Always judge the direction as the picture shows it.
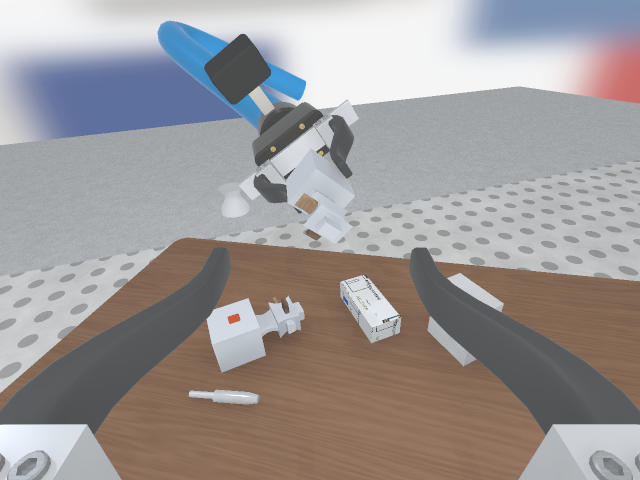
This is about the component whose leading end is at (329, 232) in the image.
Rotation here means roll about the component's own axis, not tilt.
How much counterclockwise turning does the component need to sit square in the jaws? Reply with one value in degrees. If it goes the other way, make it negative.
-18.2
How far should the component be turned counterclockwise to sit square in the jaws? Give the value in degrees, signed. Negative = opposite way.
-18.2
